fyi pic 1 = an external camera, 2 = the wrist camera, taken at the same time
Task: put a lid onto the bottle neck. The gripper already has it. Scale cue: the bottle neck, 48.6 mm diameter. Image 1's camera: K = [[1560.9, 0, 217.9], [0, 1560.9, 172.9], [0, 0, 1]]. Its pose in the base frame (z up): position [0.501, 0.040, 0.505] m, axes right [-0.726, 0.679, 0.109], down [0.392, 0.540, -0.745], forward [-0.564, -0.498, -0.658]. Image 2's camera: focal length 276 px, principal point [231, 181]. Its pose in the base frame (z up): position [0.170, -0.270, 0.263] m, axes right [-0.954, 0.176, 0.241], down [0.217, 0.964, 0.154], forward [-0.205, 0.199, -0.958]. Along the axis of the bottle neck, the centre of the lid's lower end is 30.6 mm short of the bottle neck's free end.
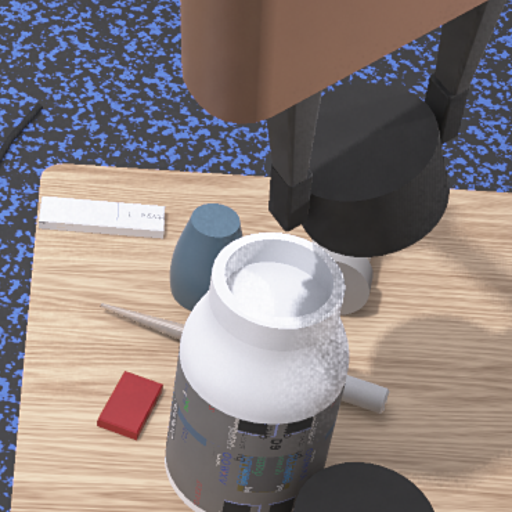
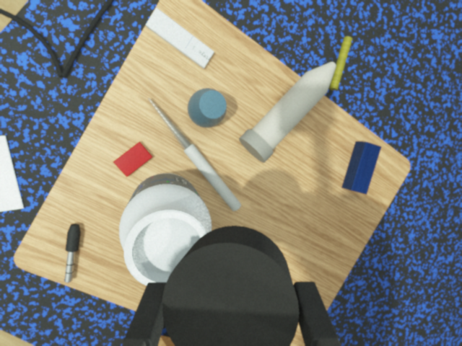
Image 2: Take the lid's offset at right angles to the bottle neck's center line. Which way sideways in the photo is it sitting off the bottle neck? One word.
right

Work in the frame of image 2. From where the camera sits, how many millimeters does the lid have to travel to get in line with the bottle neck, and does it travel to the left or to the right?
30 mm, to the left

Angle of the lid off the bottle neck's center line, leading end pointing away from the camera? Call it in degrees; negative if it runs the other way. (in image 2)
11

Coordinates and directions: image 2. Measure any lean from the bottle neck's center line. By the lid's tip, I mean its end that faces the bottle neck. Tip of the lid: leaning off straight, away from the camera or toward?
Away

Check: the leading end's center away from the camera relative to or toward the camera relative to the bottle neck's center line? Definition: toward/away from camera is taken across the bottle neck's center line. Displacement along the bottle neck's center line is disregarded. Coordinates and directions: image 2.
Away

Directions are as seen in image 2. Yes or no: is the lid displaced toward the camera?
No
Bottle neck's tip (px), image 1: [279, 277]
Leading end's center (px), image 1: [373, 197]
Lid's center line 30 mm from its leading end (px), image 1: [359, 141]
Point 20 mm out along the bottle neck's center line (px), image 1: [286, 237]
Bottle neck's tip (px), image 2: [168, 251]
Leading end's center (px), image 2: [235, 278]
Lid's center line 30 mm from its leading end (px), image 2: [228, 310]
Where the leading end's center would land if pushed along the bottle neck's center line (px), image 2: [222, 254]
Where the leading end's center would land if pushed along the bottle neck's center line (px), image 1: [358, 258]
